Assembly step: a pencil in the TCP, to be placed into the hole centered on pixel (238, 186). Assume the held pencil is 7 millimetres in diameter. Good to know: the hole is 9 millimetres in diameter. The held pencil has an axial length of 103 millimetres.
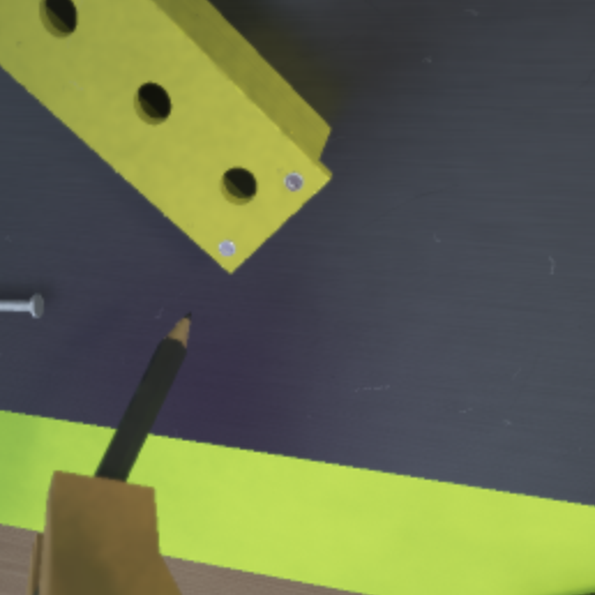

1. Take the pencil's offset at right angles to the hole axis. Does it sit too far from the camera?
Yes.
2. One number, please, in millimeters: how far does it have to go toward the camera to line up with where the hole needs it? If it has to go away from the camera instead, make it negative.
+19.4 mm
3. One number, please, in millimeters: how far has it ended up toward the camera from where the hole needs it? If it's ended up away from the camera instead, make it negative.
-19.4 mm
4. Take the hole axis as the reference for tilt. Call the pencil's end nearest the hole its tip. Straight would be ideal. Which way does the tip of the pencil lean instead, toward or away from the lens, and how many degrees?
Toward the lens, 10°
